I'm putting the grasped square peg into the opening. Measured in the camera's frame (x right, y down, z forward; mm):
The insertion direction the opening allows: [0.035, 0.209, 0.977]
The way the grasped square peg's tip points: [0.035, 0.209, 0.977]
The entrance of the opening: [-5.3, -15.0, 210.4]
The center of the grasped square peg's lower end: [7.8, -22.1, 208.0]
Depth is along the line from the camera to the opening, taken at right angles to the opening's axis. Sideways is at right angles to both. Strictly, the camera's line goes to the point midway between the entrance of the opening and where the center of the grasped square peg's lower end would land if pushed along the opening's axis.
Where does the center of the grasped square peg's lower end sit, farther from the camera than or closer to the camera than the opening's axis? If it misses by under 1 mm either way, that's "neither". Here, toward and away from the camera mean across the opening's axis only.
farther
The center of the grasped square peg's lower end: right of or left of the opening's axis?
right
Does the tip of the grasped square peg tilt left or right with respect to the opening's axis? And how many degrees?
0°
